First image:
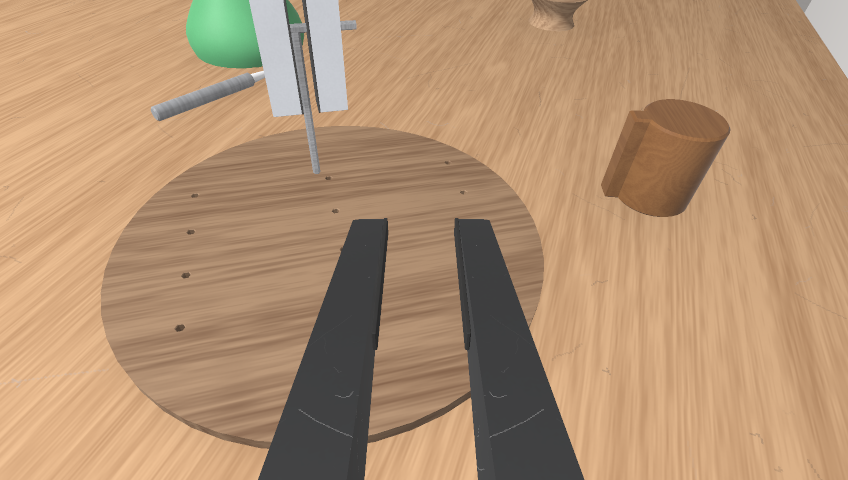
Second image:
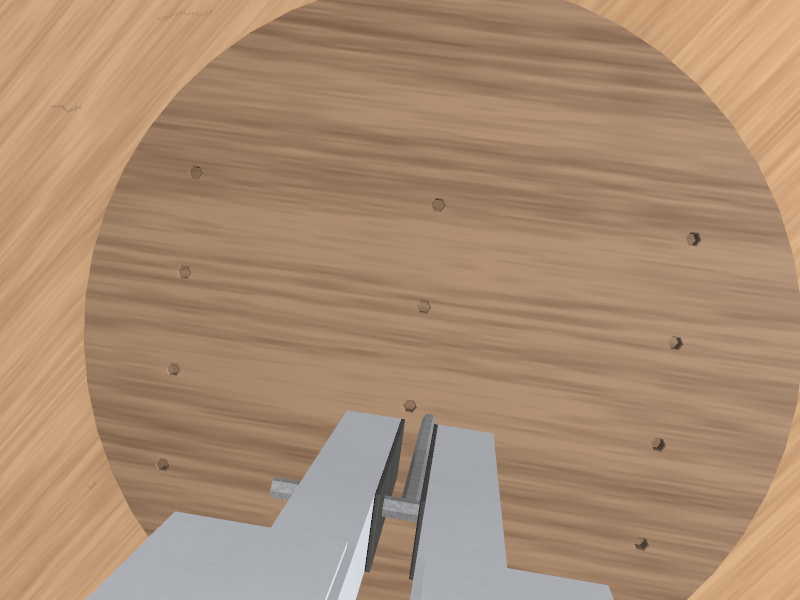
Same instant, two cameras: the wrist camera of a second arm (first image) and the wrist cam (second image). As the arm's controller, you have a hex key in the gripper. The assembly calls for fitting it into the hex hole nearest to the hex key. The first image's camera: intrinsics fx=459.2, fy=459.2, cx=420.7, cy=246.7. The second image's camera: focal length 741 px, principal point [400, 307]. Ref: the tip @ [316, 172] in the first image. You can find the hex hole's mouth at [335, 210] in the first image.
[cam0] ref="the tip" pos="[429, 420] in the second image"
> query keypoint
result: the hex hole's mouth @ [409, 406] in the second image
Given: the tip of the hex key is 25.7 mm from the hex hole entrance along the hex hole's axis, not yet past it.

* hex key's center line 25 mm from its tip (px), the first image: [308, 120]
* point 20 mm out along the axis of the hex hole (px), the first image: [331, 176]
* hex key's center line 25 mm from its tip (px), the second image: [422, 448]
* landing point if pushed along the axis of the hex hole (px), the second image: [434, 398]
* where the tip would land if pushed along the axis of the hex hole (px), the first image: [323, 216]

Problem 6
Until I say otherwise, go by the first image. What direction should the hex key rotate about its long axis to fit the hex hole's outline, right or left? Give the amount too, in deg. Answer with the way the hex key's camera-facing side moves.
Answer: 0°

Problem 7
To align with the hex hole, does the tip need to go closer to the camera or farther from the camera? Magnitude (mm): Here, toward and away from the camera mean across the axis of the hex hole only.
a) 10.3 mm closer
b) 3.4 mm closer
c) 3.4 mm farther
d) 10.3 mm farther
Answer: c

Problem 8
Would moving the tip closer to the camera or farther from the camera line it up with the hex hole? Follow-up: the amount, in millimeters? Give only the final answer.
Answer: 3.4 mm farther

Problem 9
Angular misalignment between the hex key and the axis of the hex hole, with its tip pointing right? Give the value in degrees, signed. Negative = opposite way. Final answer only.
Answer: 0
